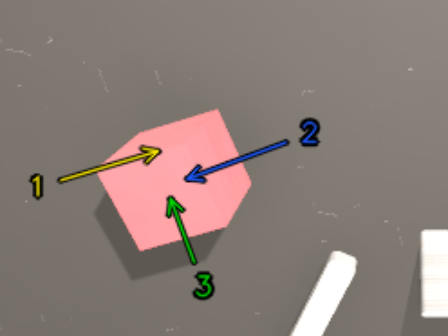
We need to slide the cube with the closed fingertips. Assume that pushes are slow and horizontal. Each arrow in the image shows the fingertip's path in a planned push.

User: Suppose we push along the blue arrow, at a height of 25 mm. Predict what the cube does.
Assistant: It slides along with almost no turn.
